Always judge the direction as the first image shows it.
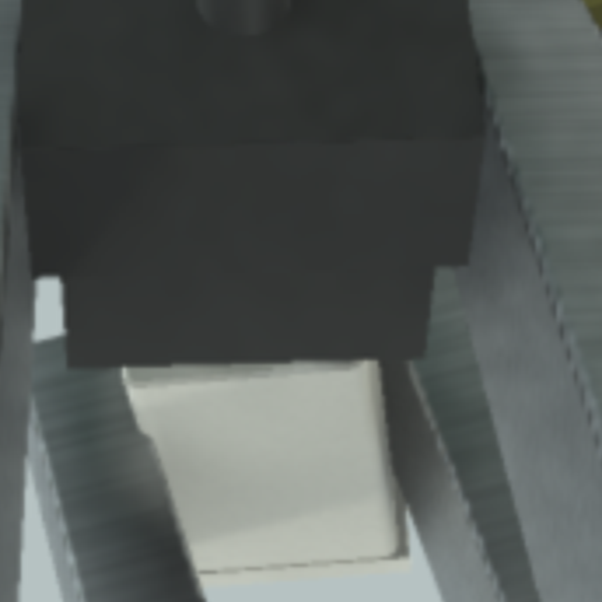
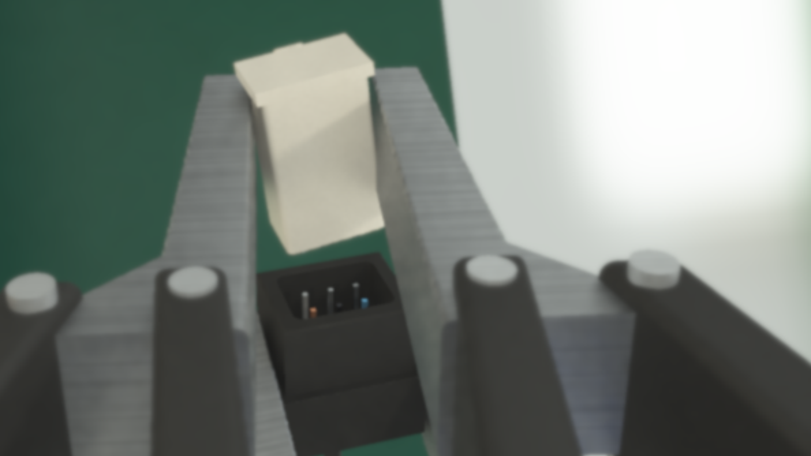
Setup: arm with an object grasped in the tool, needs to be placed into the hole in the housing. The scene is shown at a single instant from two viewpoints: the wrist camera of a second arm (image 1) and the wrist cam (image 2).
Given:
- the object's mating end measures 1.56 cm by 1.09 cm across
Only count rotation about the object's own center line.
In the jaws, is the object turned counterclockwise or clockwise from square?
clockwise
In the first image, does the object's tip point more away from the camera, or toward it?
toward
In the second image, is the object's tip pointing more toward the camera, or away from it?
away
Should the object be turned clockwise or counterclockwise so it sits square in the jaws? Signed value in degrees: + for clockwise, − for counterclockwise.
-16
